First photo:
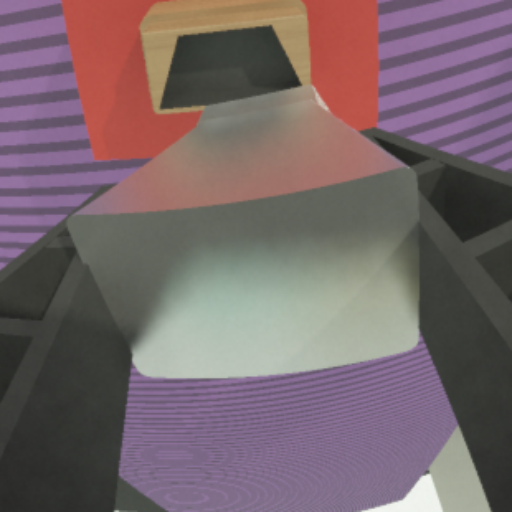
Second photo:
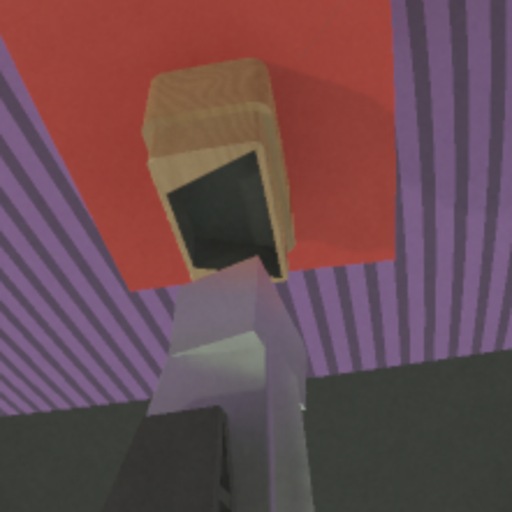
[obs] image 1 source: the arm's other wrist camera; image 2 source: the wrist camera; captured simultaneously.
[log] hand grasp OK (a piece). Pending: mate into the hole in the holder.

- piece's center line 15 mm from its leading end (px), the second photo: (235, 395)
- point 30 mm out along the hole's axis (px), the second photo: (223, 354)
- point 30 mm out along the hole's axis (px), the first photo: (236, 125)
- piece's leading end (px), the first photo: (266, 130)
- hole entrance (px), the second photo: (225, 226)
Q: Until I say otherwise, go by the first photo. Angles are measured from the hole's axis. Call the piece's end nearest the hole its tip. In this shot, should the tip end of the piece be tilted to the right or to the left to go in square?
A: It should be tilted to the left.
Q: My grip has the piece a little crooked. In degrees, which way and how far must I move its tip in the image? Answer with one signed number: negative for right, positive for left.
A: 7°
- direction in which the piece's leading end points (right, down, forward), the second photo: [0.09, -0.91, 0.41]
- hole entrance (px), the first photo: (228, 67)
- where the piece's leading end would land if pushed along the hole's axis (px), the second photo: (241, 204)
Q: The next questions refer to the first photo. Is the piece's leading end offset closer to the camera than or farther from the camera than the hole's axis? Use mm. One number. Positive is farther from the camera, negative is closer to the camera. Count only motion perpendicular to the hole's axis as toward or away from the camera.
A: 5
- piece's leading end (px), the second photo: (242, 309)
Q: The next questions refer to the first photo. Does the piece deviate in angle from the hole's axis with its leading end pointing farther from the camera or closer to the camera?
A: farther
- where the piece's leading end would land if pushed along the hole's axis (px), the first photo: (253, 81)
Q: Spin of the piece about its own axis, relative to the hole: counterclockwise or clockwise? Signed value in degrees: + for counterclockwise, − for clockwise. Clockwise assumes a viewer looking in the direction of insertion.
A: 8
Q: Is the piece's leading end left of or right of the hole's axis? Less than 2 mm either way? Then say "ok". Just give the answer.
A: right
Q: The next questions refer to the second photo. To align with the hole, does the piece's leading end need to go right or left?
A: left
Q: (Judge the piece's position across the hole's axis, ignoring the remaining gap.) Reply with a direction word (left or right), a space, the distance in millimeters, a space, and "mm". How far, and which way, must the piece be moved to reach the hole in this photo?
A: left 3 mm
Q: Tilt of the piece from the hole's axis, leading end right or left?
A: right
